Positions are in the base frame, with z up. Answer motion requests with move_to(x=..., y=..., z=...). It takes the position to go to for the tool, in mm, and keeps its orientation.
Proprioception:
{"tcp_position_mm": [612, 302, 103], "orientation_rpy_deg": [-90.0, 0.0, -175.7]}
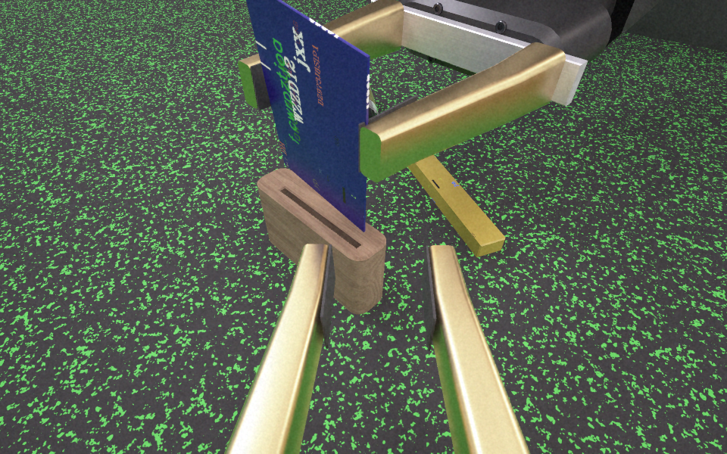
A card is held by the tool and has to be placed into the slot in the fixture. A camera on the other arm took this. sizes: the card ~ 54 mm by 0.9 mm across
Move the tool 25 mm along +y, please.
move_to(x=612, y=327, z=103)
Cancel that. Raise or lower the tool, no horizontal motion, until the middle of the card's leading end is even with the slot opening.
move_to(x=612, y=302, z=91)
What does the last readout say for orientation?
[-90.0, 0.0, -175.7]
